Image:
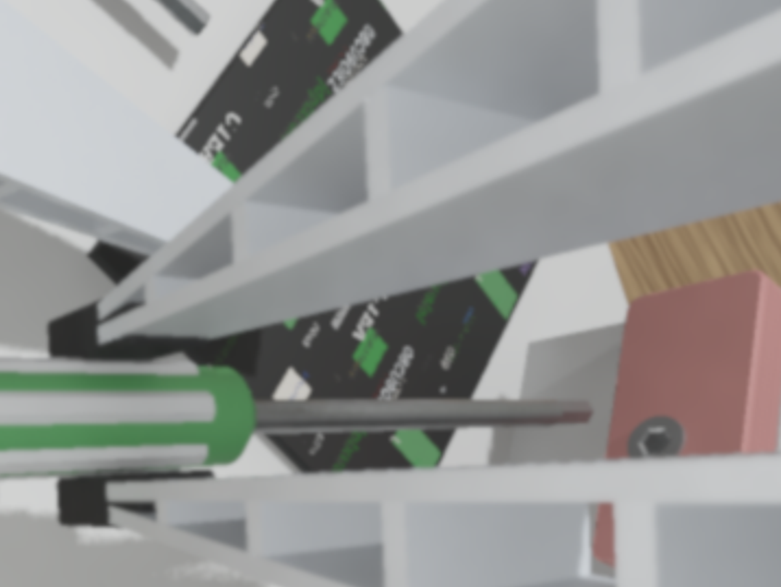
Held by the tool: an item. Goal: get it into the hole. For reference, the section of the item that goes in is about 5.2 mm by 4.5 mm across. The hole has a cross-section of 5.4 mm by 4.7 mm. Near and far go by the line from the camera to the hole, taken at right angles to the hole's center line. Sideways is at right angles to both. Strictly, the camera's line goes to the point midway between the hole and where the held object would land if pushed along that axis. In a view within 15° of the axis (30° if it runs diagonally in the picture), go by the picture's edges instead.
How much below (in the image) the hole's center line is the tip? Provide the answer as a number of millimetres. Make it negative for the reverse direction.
2
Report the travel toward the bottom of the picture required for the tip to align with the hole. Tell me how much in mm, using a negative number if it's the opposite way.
-2
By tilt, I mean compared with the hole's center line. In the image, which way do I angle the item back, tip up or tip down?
Tip down
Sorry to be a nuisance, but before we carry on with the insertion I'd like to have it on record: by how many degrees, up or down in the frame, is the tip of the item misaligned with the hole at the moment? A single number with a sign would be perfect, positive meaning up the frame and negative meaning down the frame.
+18°
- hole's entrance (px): (654, 441)
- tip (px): (582, 412)
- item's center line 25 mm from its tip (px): (498, 413)
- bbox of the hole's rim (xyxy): [642, 430, 667, 452]
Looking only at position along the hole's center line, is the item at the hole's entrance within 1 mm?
no
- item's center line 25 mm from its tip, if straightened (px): (504, 364)
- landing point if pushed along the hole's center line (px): (647, 451)
